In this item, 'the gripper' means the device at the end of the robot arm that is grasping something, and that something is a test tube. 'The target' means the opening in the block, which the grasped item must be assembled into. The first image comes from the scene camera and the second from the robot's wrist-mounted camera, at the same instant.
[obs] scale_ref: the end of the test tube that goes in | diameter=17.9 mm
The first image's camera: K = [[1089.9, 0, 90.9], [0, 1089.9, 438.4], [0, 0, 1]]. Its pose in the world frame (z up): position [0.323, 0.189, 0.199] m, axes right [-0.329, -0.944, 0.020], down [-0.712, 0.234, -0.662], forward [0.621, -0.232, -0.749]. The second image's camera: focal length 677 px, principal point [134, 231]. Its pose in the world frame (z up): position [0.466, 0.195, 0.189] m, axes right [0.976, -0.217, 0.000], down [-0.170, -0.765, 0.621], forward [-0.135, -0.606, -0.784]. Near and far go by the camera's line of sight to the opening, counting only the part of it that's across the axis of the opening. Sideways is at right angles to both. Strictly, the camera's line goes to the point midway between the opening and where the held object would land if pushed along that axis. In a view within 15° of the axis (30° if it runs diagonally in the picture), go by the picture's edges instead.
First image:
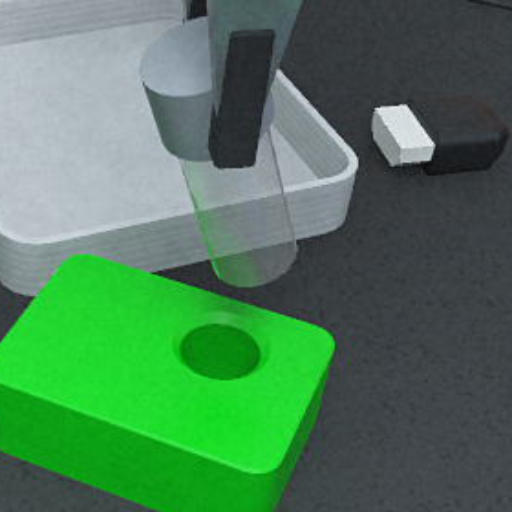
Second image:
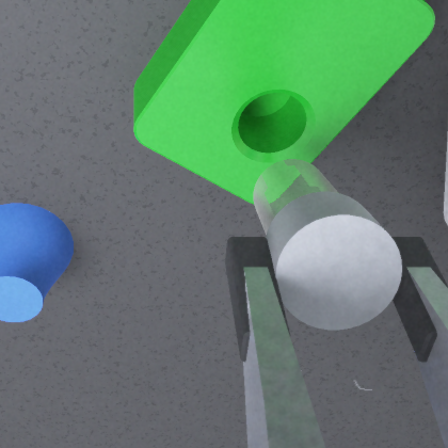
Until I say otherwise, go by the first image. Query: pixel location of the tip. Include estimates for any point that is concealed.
[255, 258]
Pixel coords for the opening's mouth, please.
[221, 345]
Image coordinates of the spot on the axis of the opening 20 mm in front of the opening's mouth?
[231, 276]
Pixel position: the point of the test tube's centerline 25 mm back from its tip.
[230, 169]
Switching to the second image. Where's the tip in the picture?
[289, 193]
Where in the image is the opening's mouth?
[273, 127]
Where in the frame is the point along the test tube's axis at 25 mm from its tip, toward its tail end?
[309, 225]
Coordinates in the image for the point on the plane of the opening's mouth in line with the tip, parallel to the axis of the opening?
[273, 142]
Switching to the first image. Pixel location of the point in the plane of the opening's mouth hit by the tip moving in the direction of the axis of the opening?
[241, 341]
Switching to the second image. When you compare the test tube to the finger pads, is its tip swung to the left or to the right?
right
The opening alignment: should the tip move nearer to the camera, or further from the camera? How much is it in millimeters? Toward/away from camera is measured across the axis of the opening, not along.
nearer, 5 mm
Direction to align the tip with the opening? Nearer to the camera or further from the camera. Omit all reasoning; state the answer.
nearer
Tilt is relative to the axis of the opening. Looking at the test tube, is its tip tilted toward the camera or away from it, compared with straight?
away
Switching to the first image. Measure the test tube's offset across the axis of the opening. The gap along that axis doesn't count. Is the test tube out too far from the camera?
Yes
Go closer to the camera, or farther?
Closer.
